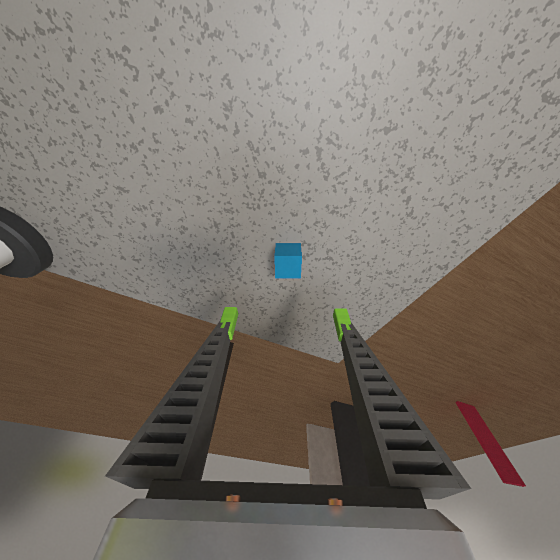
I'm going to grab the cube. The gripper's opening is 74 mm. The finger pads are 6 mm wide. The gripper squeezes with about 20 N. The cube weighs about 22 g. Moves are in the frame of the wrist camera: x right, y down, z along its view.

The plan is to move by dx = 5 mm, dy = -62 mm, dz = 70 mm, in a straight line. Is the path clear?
Yes

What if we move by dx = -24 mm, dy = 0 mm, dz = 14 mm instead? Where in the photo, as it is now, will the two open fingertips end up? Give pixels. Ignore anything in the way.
(213, 308) and (300, 309)

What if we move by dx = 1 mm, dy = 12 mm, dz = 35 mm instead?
(245, 317) and (324, 318)

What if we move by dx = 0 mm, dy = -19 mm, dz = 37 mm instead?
(245, 285) and (323, 285)

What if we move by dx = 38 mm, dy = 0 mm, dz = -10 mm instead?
(286, 312) and (388, 314)
